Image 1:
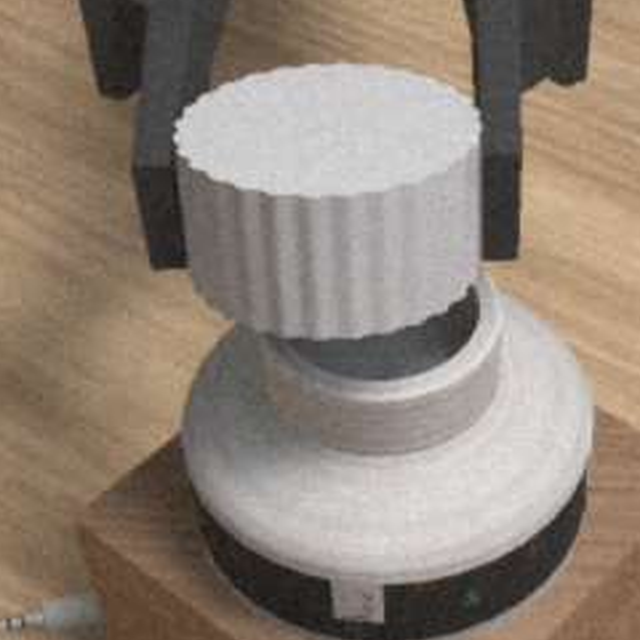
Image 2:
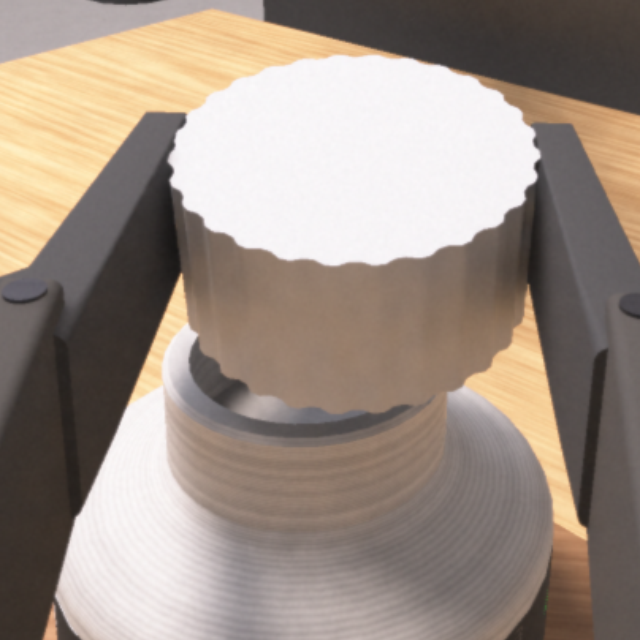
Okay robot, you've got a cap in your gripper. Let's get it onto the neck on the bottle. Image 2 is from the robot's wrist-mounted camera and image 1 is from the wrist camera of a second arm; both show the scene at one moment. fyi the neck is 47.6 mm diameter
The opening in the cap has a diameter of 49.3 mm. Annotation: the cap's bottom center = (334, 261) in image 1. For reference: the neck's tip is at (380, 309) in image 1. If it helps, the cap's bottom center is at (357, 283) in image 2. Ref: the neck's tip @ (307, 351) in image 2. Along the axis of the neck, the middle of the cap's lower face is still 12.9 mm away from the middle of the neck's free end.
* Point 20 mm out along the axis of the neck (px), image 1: (376, 230)
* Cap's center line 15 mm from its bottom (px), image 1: (331, 189)
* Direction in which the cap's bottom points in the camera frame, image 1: [0.02, 0.77, 0.63]
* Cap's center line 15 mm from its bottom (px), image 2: (356, 211)
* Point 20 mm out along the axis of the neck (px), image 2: (307, 244)
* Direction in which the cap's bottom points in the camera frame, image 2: [-0.02, 0.85, 0.52]
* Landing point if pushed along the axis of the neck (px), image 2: (356, 351)
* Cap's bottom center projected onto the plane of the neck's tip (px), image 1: (339, 312)

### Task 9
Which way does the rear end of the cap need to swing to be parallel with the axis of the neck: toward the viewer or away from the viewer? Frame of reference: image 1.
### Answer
Toward

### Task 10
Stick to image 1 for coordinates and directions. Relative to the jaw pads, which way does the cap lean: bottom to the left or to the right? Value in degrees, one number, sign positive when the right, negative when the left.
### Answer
-1

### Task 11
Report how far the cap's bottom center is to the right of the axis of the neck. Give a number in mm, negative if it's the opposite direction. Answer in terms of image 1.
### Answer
-8

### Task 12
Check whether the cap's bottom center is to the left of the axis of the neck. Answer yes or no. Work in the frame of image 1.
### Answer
Yes

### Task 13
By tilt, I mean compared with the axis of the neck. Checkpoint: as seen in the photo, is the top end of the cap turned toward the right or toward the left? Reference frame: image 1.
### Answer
right
